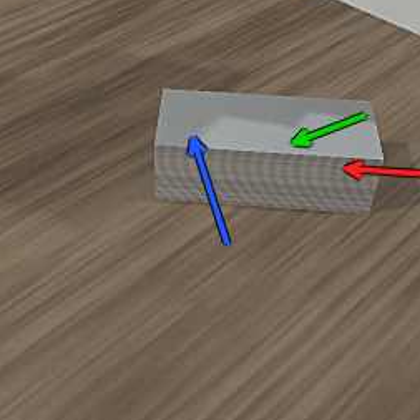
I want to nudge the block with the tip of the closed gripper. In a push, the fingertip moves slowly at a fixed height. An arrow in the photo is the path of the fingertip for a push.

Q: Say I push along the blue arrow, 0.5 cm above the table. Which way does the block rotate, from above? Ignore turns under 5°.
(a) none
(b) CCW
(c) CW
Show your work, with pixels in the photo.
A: The push goes from (226, 242) to (193, 139).
In the photo, it goes mostly up.
The center of mass is at (263, 149). Projected to the push's height, it's at (260, 166).
The push's line passes left of the center of mass.
Pushing up, left of the center of mass, turns it clockwise.
Answer: c
